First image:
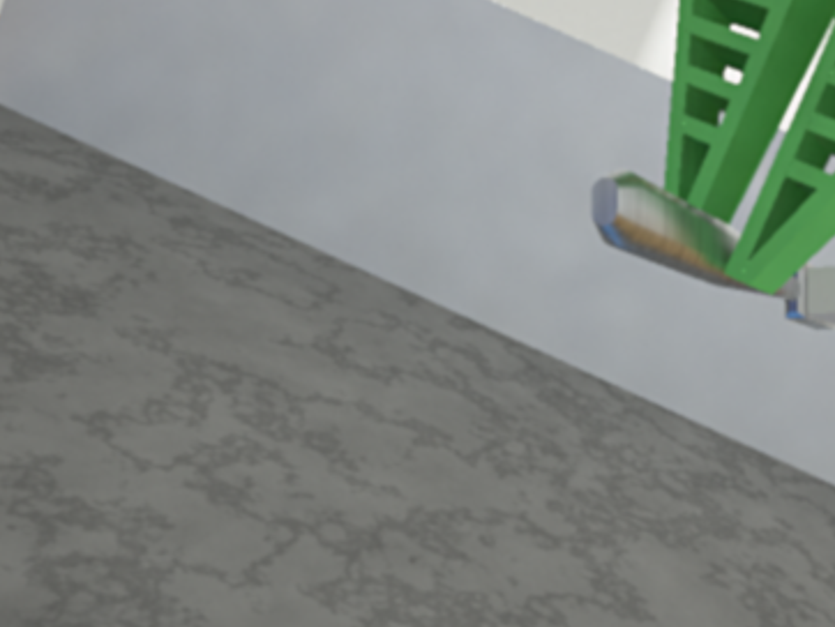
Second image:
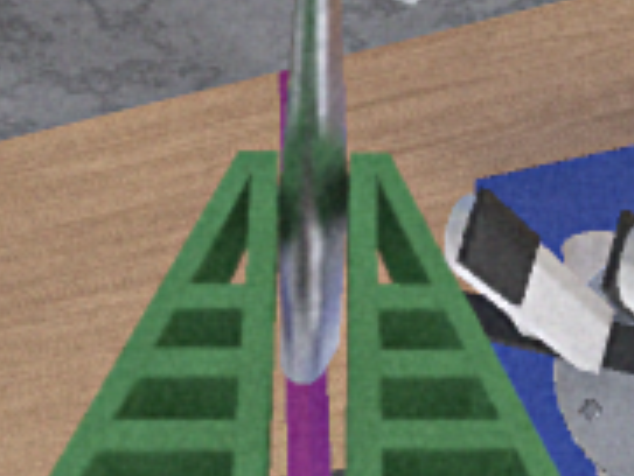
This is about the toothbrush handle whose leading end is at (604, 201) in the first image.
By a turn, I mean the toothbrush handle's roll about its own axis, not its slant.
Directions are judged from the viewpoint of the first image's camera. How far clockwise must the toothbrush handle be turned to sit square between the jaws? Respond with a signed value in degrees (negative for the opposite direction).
27.2
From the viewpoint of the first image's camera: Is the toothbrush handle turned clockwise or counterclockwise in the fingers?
Counterclockwise
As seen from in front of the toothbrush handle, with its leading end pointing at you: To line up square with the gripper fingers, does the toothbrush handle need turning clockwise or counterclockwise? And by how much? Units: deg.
Clockwise, 27.2°
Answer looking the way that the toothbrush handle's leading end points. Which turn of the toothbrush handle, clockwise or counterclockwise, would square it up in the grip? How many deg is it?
Counterclockwise, 27.2°
